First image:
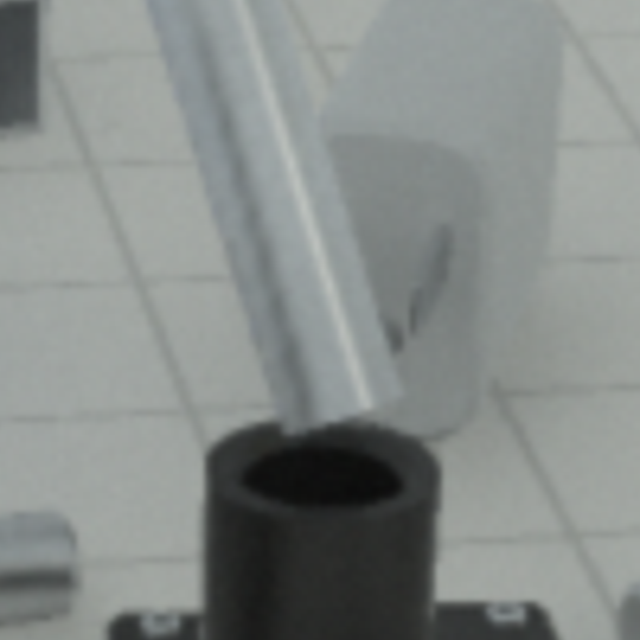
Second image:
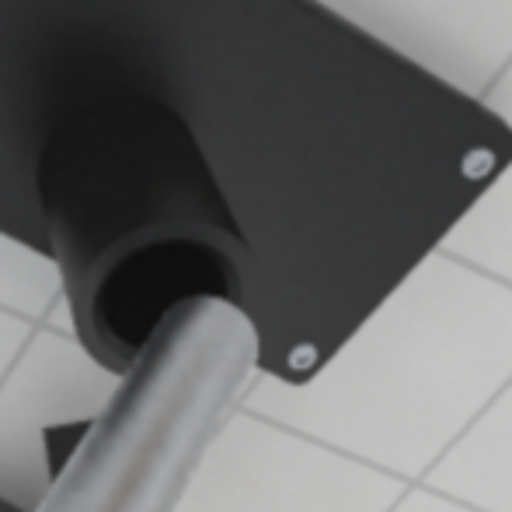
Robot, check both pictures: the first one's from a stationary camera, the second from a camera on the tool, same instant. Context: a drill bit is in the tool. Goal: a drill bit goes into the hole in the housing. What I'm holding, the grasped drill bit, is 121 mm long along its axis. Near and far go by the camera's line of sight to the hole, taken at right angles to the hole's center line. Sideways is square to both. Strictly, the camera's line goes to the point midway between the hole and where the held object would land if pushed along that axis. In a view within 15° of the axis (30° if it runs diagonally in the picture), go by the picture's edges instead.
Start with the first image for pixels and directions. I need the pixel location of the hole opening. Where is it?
x=323, y=467
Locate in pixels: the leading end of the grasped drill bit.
x=347, y=427
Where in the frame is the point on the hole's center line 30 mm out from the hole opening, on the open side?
x=336, y=158
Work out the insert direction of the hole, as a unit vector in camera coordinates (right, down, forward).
[-0.03, 0.79, 0.61]
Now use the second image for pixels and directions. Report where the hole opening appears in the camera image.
x=166, y=304
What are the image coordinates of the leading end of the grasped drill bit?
x=211, y=335
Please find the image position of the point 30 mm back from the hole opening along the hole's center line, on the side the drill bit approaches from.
x=224, y=459
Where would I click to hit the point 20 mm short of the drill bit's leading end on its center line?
x=152, y=433
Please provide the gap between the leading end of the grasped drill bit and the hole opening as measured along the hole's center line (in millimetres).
5.8 mm
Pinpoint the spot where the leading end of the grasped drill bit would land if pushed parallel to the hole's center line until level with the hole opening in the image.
x=200, y=308
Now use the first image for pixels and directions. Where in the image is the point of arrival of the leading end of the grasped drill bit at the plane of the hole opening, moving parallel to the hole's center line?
x=344, y=485
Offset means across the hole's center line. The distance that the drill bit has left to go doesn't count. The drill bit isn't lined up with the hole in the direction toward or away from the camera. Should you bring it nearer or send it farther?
Farther
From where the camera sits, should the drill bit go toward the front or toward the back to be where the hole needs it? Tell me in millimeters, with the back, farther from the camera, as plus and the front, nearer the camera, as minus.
+3.6 mm
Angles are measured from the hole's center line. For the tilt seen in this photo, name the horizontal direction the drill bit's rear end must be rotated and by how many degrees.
Right, 20.5°
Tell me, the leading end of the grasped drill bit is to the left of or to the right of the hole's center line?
Right
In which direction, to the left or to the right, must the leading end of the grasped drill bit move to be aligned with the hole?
Left
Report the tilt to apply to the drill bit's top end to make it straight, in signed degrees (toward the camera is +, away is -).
+22.2°
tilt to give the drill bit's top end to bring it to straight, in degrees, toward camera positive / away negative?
+22.2°
